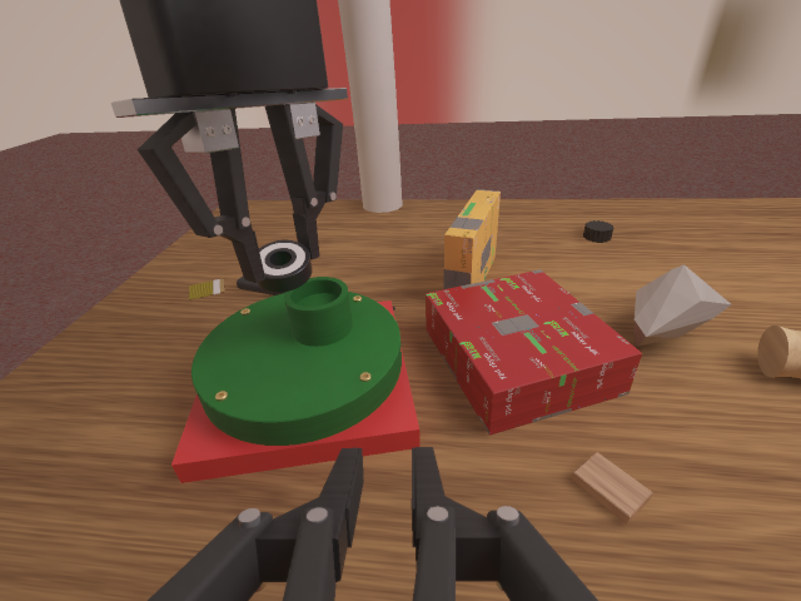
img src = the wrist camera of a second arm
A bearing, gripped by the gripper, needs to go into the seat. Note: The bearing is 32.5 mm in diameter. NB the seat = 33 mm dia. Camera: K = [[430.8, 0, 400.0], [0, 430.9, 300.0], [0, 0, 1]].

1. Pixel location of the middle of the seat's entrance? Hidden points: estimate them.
(316, 292)
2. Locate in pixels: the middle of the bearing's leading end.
(284, 272)
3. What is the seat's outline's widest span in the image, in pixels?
52 px
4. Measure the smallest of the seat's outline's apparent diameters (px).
26 px
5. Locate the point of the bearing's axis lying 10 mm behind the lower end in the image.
(280, 259)
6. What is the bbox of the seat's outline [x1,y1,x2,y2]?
[290, 279, 341, 306]
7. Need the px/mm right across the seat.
1.6
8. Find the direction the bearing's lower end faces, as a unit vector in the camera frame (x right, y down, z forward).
[-0.01, 0.67, 0.74]
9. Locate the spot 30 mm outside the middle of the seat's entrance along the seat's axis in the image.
(308, 250)
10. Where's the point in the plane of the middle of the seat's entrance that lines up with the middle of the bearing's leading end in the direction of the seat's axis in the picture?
(292, 307)
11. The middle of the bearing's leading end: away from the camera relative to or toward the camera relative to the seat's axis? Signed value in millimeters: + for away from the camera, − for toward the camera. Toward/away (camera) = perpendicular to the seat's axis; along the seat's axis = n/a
-12.5
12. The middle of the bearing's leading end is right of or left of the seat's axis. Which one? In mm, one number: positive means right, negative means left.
-16.3
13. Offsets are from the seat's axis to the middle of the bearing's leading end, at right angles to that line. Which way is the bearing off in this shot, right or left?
It's off to the left.
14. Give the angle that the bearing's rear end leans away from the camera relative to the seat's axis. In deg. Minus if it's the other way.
-15
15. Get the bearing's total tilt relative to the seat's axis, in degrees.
15°
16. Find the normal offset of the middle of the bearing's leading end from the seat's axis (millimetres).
20.6 mm
